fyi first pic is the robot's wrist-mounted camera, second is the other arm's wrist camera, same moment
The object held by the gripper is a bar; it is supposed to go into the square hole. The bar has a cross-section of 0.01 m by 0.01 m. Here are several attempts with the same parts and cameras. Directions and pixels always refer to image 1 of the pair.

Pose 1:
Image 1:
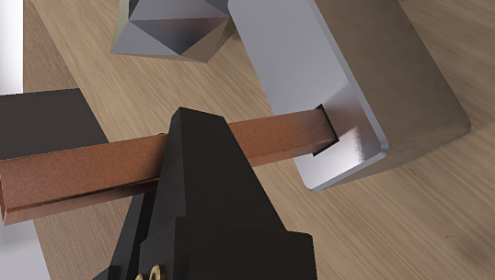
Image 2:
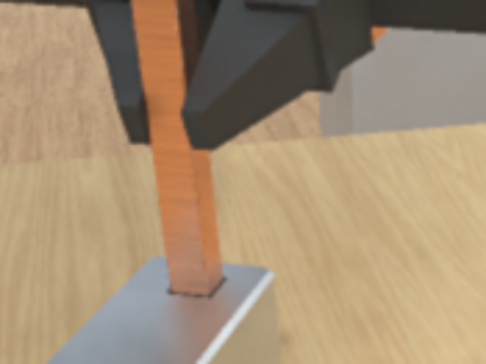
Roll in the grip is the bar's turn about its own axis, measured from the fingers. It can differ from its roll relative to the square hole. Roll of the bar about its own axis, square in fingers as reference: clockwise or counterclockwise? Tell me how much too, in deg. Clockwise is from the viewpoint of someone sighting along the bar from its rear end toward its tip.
0 deg
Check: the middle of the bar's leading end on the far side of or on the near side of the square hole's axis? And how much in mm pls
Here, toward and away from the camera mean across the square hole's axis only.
0 mm
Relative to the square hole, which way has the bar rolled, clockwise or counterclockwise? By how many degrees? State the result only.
0 deg
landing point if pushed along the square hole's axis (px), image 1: [317, 130]

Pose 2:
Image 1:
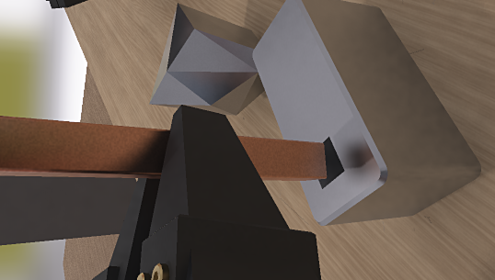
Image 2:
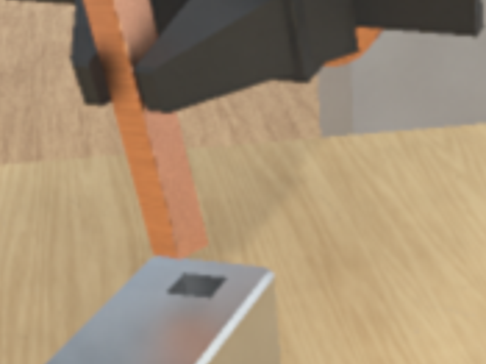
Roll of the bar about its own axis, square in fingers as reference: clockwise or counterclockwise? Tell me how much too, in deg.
15 deg clockwise
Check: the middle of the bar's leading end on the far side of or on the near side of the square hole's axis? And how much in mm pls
4 mm to the near side
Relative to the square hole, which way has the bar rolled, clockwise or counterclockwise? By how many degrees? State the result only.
23 deg clockwise
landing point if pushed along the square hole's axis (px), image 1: [335, 161]

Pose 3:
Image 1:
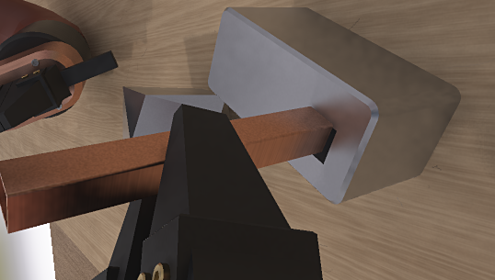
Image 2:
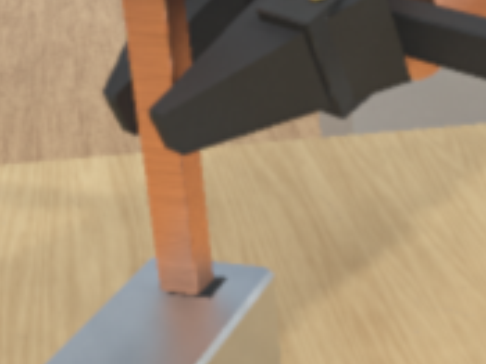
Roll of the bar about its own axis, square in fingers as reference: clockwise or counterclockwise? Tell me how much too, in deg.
29 deg counterclockwise
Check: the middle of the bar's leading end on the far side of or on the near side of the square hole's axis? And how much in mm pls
1 mm to the near side
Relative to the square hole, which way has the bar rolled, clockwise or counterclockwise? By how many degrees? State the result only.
2 deg clockwise
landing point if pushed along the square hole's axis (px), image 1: [316, 128]
